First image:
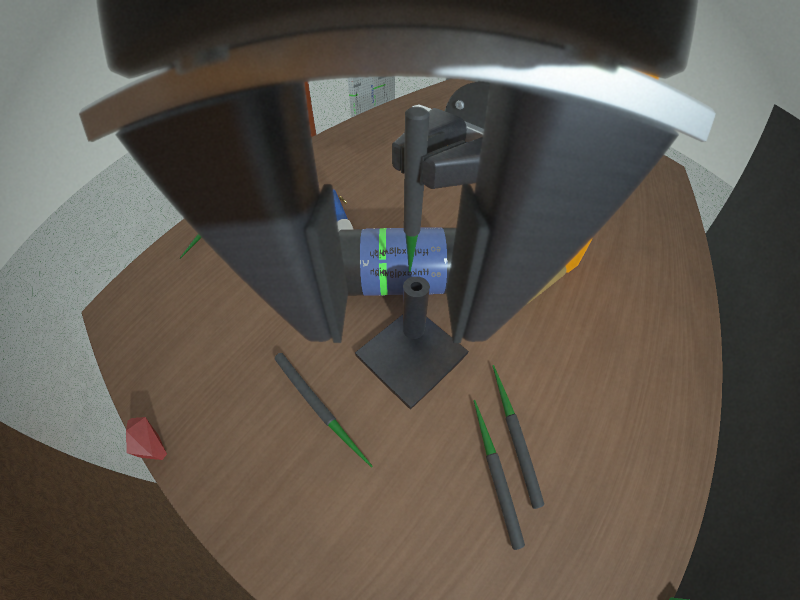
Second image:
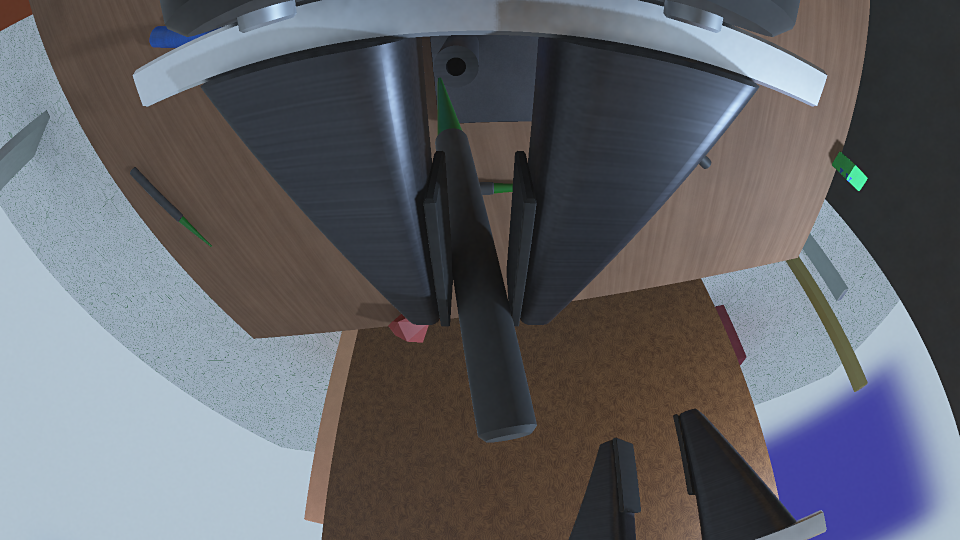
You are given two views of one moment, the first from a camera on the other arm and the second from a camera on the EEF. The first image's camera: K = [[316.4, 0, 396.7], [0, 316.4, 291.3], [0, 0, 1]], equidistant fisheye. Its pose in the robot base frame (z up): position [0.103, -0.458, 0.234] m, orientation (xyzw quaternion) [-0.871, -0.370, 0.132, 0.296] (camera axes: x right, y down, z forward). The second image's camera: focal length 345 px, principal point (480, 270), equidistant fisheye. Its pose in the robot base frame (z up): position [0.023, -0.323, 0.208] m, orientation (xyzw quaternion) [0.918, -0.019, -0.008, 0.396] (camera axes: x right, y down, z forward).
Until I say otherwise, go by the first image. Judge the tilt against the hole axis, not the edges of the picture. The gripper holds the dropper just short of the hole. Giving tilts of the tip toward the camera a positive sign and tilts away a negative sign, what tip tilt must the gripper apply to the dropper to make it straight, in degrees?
+12°
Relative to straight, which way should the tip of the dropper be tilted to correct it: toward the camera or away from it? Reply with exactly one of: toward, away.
toward
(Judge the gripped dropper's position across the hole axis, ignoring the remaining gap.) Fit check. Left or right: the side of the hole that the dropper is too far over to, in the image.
Left
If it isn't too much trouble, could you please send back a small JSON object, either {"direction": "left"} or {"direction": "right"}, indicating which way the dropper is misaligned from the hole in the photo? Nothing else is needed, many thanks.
{"direction": "left"}
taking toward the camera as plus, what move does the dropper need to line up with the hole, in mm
+3 mm
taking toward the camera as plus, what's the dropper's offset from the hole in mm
-3 mm
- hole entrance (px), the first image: (416, 286)
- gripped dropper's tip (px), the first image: (409, 270)
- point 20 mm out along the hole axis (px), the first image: (417, 266)
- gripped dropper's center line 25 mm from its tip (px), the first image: (410, 249)
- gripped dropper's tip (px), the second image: (439, 79)
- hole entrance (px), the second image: (455, 66)
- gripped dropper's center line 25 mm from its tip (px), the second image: (445, 108)
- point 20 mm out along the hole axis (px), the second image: (452, 78)
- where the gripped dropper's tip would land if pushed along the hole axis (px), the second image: (443, 71)
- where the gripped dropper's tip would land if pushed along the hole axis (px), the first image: (409, 283)
